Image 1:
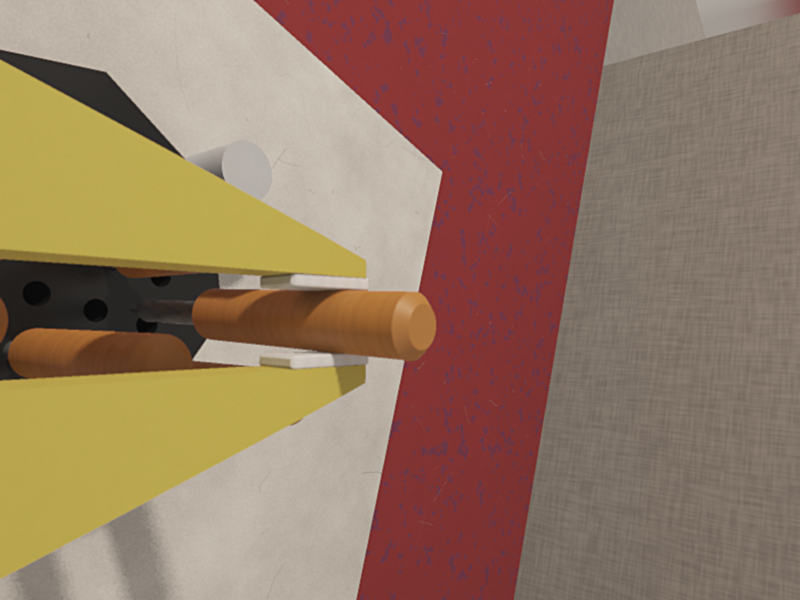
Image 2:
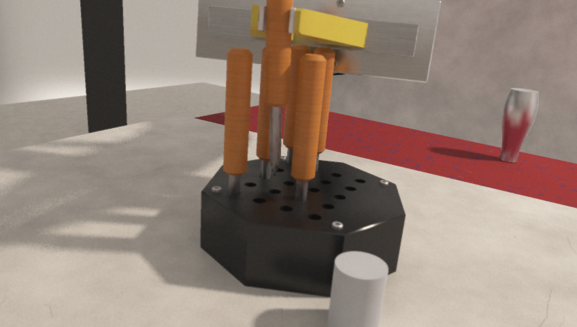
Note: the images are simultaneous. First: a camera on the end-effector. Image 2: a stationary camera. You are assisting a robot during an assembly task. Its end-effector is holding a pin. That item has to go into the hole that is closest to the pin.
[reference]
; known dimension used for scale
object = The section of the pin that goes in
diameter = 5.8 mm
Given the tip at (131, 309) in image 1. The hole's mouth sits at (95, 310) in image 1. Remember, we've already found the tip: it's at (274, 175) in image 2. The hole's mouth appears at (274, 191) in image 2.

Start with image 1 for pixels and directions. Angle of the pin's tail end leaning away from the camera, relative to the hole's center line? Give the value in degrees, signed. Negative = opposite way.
1
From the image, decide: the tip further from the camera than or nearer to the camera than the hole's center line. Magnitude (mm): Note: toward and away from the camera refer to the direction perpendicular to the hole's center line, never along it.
Further, 5 mm
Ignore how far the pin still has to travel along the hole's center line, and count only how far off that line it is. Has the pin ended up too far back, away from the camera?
Yes
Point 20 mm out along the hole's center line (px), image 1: (130, 310)
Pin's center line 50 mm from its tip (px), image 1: (247, 316)
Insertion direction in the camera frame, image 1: [-0.78, 0.00, 0.63]
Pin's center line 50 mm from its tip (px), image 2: (277, 76)
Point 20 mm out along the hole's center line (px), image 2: (277, 155)
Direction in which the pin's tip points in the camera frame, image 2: [-0.04, 0.94, 0.33]
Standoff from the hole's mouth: 11 mm
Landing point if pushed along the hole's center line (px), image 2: (273, 194)
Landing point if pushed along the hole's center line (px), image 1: (113, 309)
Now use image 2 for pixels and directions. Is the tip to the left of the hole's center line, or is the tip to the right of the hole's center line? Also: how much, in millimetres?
Left, 1 mm
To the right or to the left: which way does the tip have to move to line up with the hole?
Right
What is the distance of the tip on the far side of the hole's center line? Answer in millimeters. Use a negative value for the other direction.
-5
